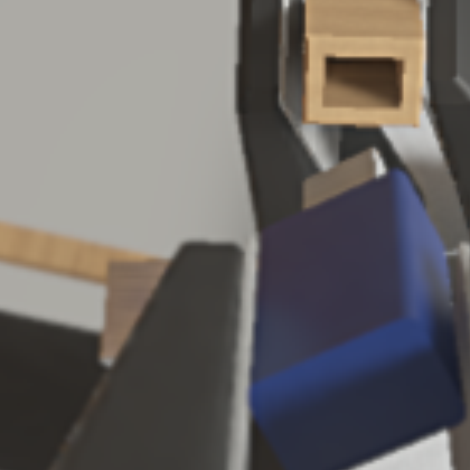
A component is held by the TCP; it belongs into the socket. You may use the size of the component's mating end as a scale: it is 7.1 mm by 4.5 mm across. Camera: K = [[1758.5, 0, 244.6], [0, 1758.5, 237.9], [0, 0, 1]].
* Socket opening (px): [363, 82]
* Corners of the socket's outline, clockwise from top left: [324, 55], [404, 58], [401, 109], [322, 107]
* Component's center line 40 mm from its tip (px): [355, 398]
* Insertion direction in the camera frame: [0.04, -0.42, 0.91]
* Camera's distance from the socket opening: 17.9 cm
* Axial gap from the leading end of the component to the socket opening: 20.0 mm
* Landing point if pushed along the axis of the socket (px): [347, 105]
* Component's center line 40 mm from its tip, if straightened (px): [359, 403]
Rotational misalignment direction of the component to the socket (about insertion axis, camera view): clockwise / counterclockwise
counterclockwise
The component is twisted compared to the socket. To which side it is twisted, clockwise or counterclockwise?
Counterclockwise
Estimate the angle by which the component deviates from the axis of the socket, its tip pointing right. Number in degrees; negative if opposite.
0
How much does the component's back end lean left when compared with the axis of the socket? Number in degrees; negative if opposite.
0
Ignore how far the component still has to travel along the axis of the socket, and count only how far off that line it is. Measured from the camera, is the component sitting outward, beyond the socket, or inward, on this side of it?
Outward
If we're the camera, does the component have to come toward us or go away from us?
toward us
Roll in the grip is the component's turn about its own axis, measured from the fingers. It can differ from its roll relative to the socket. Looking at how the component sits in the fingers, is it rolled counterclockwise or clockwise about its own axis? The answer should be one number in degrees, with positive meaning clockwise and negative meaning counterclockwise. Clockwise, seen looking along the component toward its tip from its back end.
-29
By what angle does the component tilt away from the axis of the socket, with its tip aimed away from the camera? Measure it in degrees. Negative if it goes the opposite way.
+1
